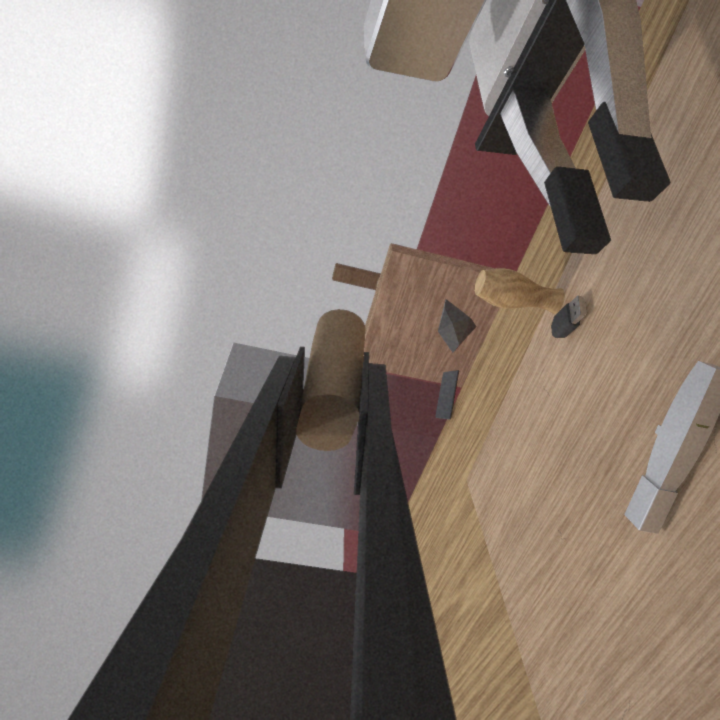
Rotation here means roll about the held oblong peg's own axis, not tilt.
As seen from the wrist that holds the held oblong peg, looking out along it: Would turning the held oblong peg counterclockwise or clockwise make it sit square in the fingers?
Counterclockwise
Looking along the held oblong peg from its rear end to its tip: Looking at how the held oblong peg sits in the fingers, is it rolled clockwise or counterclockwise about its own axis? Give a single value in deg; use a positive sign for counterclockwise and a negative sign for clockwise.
-11
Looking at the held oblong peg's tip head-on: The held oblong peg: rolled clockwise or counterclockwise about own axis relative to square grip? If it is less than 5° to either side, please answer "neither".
Counterclockwise
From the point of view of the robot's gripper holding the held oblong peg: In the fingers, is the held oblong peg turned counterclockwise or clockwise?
Clockwise
